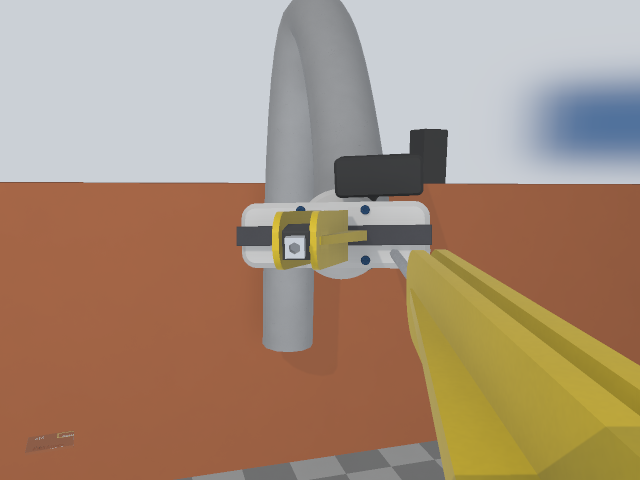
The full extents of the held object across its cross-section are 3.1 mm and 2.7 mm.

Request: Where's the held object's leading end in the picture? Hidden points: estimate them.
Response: (394, 253)
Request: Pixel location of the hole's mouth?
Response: (294, 248)
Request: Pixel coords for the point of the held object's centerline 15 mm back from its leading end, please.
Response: (401, 262)
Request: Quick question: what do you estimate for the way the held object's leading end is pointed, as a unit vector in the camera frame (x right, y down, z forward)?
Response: [0.00, -0.16, 0.99]
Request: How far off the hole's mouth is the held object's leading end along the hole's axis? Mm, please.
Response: Hard to tell from nearly end-on: roughly 0 to 14 mm. A side view would settle it.
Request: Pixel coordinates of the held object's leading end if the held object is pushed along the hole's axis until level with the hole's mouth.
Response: (394, 253)
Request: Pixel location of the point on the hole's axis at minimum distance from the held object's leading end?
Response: (294, 248)
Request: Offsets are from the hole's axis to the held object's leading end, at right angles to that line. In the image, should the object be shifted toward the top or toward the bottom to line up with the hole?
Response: Toward the top
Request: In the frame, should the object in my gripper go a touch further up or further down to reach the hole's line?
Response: up
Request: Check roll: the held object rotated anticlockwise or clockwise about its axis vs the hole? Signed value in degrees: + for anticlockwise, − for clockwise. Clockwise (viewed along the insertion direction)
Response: 20
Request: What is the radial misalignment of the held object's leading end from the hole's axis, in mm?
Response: 31.6
